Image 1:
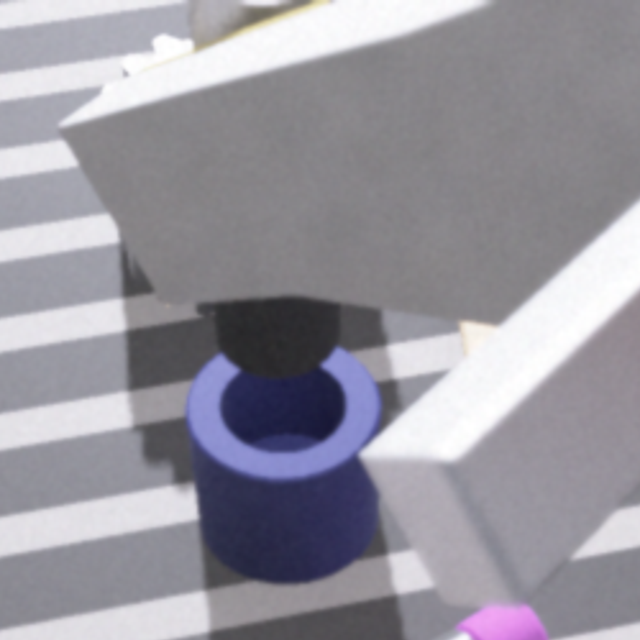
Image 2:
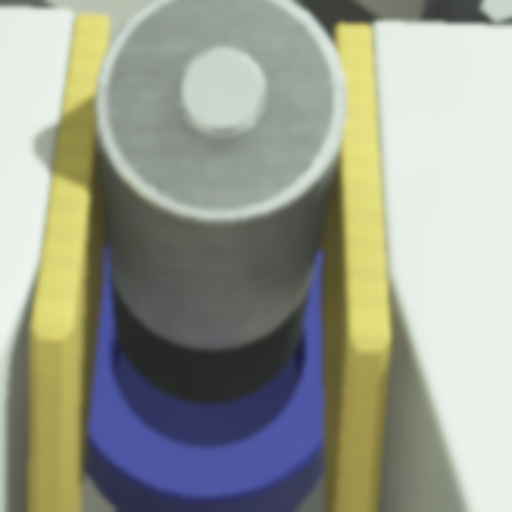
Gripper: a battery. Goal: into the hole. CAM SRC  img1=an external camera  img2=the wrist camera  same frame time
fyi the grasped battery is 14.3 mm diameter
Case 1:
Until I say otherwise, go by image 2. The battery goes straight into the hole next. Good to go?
Yes. It's lined up and straight, so push it straight in.
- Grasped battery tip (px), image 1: (278, 335)
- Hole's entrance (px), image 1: (283, 404)
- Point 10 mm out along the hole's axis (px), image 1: (280, 346)
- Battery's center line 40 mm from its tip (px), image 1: (264, 43)
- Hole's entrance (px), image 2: (207, 346)
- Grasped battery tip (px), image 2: (208, 307)
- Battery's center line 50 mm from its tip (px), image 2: (221, 96)
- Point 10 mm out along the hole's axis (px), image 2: (209, 316)
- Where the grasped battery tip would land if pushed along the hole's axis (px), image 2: (207, 343)
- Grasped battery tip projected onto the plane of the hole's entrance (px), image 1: (281, 403)
